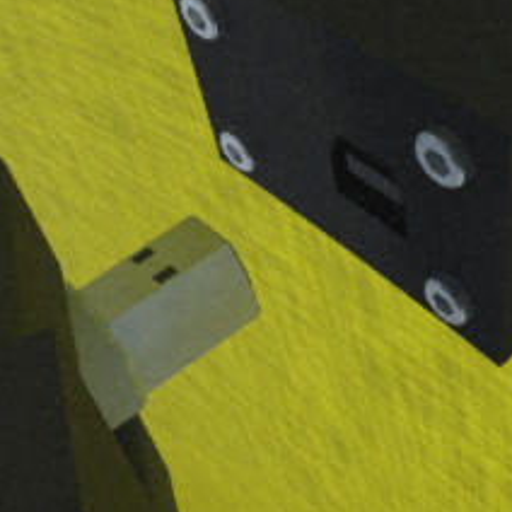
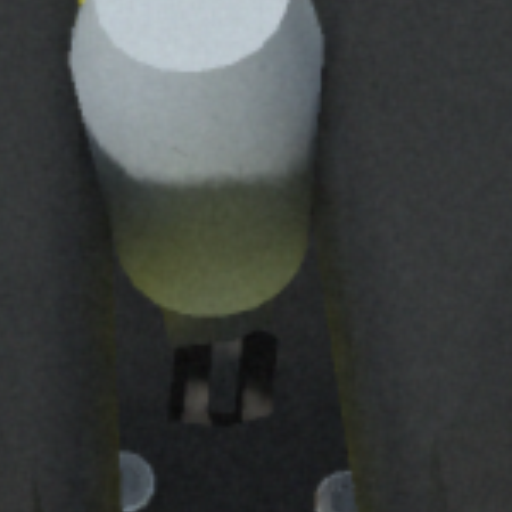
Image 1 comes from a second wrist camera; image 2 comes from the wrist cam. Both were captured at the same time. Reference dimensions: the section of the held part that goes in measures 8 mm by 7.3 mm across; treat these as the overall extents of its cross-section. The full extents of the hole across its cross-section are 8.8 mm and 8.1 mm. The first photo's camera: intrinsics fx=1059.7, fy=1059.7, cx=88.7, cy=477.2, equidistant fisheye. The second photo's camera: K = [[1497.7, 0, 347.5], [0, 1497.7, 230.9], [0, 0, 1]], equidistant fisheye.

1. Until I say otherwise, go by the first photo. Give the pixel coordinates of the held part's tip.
[224, 259]
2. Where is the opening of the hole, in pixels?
[367, 184]
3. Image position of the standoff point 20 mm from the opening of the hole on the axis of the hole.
[189, 326]
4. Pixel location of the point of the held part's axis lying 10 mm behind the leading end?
[125, 327]
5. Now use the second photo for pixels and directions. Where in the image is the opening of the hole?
[223, 370]
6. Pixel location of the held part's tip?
[217, 289]
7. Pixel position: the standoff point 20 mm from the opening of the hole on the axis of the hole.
[207, 308]
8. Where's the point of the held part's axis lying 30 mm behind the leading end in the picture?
[200, 99]
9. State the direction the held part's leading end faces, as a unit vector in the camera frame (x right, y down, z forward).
[-0.05, 0.36, 0.93]
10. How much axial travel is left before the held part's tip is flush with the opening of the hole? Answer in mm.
13.7 mm
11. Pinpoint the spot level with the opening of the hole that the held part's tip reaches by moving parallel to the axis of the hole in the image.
[227, 334]
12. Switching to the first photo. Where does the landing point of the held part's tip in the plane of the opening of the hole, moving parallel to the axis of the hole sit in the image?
[342, 167]
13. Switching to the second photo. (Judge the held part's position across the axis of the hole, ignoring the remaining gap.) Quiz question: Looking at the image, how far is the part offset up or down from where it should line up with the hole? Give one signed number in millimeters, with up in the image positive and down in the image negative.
+3.0 mm
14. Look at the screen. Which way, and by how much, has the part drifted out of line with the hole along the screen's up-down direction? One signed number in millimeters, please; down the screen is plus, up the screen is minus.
-3.0 mm
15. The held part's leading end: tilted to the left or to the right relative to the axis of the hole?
Left
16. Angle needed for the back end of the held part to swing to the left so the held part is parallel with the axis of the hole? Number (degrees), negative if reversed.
2
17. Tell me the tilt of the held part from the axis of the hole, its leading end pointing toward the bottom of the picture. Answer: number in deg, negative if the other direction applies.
4
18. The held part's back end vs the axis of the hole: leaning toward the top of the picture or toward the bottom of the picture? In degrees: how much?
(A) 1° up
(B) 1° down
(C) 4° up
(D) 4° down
C
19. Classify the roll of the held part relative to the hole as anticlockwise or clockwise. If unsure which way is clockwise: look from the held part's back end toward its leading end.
Anticlockwise
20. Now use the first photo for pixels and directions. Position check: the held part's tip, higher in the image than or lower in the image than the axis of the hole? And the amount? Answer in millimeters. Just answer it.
Higher, 2.4 mm
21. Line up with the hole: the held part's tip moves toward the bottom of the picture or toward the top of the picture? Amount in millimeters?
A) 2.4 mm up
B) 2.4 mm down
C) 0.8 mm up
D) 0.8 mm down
B
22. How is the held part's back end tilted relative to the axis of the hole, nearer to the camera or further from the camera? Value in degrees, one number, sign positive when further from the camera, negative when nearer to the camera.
2
